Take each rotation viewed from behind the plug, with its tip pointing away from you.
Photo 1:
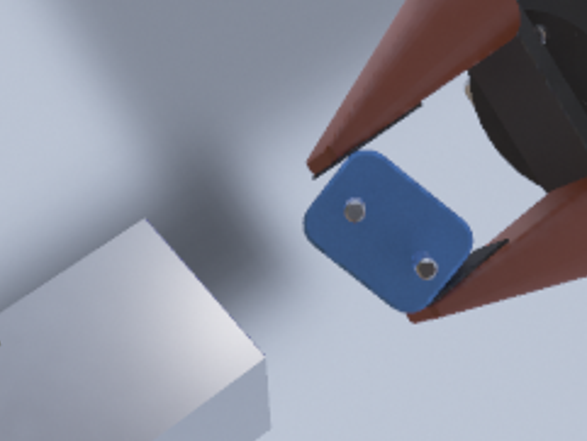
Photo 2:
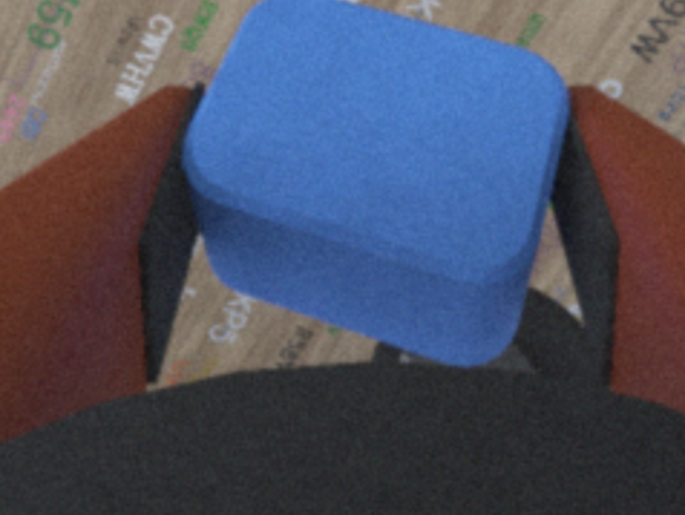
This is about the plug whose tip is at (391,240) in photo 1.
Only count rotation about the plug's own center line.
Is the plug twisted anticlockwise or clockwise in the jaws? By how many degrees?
Clockwise, 18°
